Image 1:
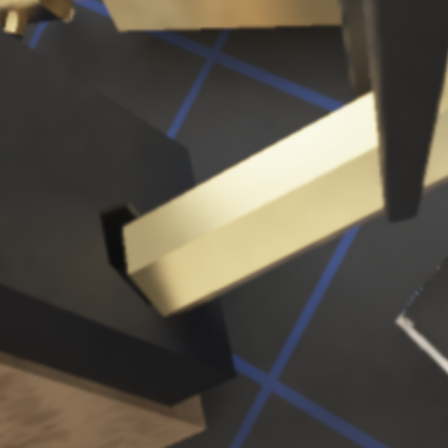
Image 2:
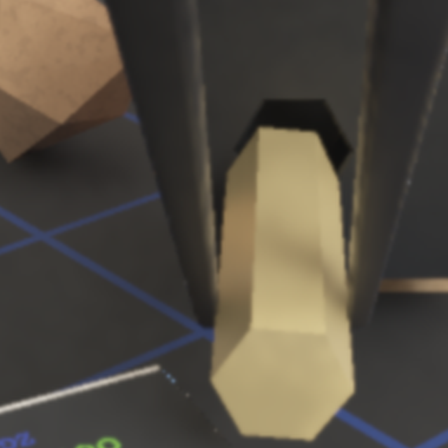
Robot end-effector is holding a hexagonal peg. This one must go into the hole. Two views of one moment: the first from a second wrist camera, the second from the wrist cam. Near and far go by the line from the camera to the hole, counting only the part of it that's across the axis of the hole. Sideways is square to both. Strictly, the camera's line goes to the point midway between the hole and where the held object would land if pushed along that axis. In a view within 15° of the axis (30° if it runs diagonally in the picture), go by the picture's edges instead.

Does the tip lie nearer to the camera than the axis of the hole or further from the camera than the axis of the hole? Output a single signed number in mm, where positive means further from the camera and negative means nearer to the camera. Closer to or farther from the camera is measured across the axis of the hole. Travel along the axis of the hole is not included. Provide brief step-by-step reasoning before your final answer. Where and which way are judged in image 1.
Image 1: tip at [157, 269], hole at [138, 253]
Image 2: tip at [283, 177], hole at [293, 152]
Let g be the gap along the axis, d the offset away from image 1's camera, and s the offset downward in image 1
s ≈ 3.3 mm
In image 1 it looks 1.2 mm out along the axis: 0.87 g + 0.49 d - 0.01 s = 1.2
In image 2 it looks 3.5 mm out along the axis: 0.38 g + 0.78 d + 0.5 s = 3.5
Solving: g = 0.1 mm, d = 2.3 mm
Answer: 2.3
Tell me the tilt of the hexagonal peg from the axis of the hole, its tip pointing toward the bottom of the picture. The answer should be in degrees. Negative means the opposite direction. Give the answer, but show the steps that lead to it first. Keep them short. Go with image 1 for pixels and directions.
Tip at [157, 269]
30 mm back along its center line: [324, 182]
If it were straight, that would be at [324, 183]
The difference has a component of 0.1 px toward the top of the picture
At about 7.21 px/mm, that's 0.1 / 7.21 = 0.0 mm
Its tail end leans asin(0.0 / 30) = 0° that way
Answer: 0
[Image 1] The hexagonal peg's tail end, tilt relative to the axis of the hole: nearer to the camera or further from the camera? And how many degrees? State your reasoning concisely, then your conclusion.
Tip at [157, 269]
30 mm back along its center line: [324, 182]
If it were straight, that would be at [324, 183]
The difference has a component of 0.2 px further from the camera
At about 2.42 px/mm, that's 0.2 / 2.42 = 0.1 mm
Its tail end leans asin(0.1 / 30) = 0° that way
Answer: 0°
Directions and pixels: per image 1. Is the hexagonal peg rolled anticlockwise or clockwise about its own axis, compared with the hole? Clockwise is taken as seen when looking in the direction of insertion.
Clockwise
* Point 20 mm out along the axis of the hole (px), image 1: [248, 195]
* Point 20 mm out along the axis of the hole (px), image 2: [294, 211]
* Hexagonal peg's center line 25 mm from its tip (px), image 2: [282, 255]
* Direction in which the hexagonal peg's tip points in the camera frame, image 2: [0.00, -0.64, 0.77]
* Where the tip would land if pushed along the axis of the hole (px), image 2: [283, 176]
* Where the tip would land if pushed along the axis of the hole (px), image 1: [156, 269]
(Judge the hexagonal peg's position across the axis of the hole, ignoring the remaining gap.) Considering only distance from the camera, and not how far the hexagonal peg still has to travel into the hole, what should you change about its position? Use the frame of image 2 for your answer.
Move it closer to the camera
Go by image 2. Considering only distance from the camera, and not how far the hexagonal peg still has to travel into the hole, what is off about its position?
It is too far from the camera
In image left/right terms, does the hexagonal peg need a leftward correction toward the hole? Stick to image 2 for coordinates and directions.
No
